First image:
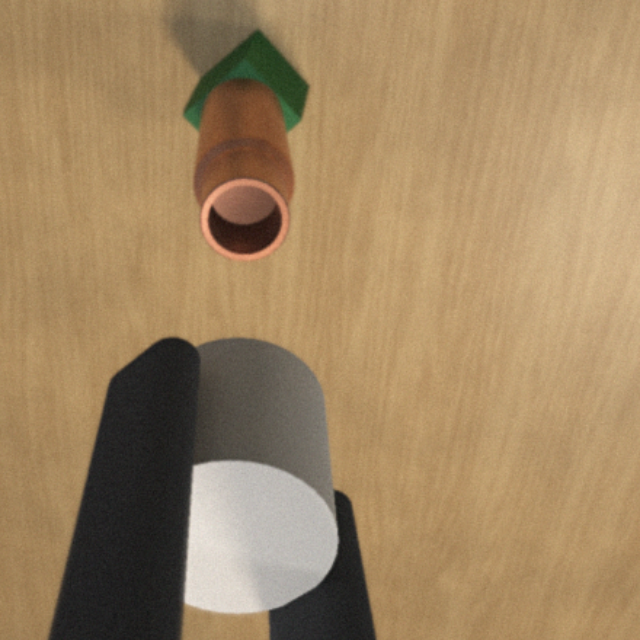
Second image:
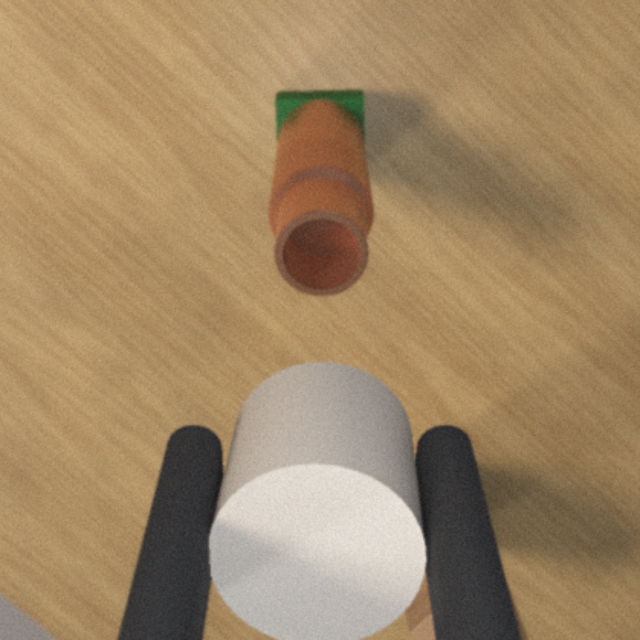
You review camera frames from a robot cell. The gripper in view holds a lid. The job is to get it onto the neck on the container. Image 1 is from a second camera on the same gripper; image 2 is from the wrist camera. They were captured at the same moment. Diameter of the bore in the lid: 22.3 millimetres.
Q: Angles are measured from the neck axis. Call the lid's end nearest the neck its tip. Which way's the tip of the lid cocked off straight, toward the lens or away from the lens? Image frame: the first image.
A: Toward

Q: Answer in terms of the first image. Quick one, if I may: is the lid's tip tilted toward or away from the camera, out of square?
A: Toward

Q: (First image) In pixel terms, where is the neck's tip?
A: (244, 220)

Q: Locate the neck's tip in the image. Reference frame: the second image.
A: (321, 254)

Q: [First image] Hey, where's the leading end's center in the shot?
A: (239, 408)

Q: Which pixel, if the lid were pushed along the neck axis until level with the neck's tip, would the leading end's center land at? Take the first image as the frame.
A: (238, 225)

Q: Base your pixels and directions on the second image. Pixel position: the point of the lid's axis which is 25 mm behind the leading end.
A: (316, 547)

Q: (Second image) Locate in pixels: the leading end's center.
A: (322, 441)

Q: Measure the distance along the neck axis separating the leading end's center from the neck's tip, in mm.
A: 74 mm

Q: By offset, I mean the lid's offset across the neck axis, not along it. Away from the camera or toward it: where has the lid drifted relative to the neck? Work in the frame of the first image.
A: Away from it

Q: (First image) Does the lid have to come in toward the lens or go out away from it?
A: in

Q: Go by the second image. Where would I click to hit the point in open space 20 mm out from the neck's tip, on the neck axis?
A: (321, 294)

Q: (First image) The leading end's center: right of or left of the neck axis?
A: Left

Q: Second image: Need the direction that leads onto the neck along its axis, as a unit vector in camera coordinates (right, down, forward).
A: [0.00, -0.40, 0.92]

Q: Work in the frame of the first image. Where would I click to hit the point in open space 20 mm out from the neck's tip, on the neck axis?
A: (245, 256)

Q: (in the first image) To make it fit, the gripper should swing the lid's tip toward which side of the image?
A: Left

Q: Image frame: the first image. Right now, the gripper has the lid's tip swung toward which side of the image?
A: Right

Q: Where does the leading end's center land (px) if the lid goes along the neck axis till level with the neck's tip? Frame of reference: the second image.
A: (321, 246)

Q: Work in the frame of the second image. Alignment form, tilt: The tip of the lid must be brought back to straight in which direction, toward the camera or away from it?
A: The tip must be brought back 4° toward the camera.
